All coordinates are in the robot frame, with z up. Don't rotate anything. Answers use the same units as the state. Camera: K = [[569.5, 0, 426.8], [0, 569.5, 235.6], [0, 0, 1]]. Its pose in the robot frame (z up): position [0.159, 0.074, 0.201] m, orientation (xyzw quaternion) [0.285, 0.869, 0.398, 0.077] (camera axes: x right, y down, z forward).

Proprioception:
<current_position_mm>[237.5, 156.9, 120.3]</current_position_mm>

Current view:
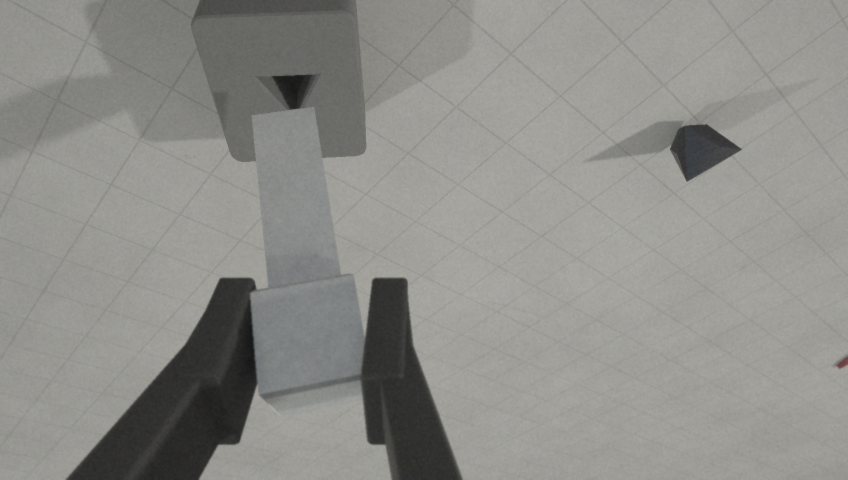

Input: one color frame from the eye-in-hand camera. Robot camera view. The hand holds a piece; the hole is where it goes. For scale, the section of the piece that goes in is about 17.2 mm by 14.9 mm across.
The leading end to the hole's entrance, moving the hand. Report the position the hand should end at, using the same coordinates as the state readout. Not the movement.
[238.2, 157.5, 104.3]
